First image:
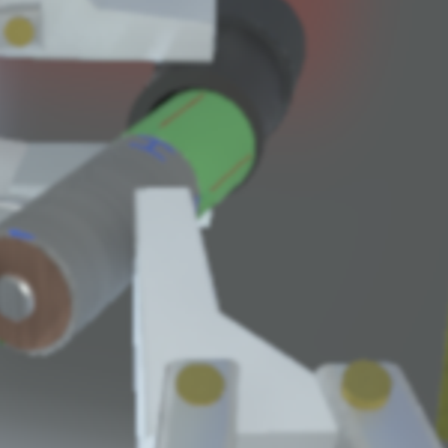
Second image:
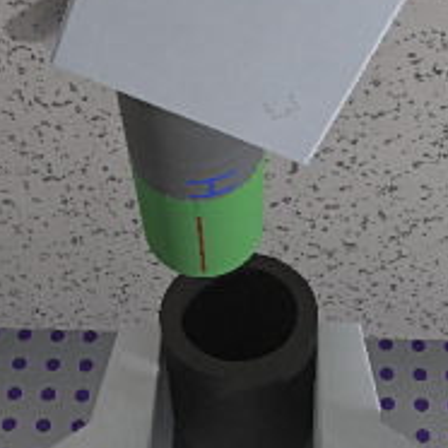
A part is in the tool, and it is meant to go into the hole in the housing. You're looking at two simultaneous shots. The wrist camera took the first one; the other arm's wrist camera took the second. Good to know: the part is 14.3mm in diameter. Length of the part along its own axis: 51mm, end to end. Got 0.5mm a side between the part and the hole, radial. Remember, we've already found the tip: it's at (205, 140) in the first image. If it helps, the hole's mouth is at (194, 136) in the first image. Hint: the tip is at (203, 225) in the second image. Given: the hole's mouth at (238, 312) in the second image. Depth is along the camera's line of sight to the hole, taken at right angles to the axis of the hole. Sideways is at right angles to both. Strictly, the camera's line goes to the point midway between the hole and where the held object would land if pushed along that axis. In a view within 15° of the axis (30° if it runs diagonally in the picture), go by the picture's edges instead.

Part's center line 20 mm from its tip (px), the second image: (195, 133)
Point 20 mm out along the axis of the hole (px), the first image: (168, 185)
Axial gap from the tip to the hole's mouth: 1.25 cm
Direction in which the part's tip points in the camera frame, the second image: [-0.02, 0.40, 0.92]

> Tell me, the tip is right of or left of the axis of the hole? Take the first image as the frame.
Right

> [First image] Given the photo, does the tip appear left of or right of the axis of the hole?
Right
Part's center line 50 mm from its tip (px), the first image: (16, 294)
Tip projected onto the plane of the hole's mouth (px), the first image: (219, 112)

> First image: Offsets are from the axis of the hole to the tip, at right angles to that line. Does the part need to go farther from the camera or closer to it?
Farther from the camera, by 5.1 mm.
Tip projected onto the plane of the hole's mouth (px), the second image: (209, 289)

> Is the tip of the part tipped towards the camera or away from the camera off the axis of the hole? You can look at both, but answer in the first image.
Towards

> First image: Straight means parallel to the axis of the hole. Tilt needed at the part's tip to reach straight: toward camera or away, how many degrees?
Away, 7°
